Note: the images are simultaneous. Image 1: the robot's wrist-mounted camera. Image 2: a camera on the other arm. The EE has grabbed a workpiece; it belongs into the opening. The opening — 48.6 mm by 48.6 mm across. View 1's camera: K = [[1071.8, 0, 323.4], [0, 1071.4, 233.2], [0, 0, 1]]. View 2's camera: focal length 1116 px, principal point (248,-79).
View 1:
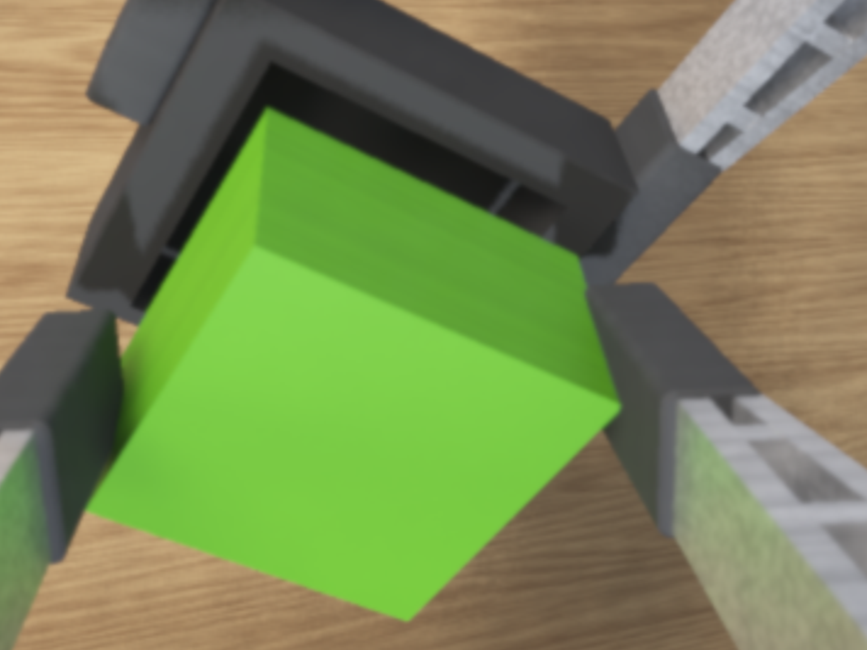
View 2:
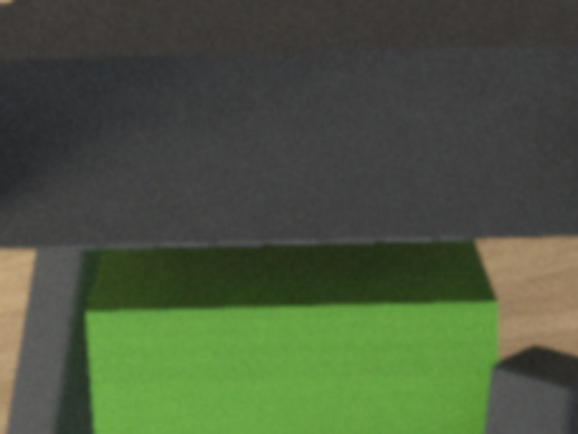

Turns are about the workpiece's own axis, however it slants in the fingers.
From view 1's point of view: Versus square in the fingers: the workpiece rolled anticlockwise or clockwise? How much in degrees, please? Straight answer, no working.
32 deg clockwise

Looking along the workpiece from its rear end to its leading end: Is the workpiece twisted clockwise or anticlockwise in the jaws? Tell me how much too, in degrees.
32 deg clockwise

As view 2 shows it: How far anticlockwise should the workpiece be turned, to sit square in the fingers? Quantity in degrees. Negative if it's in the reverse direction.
-32
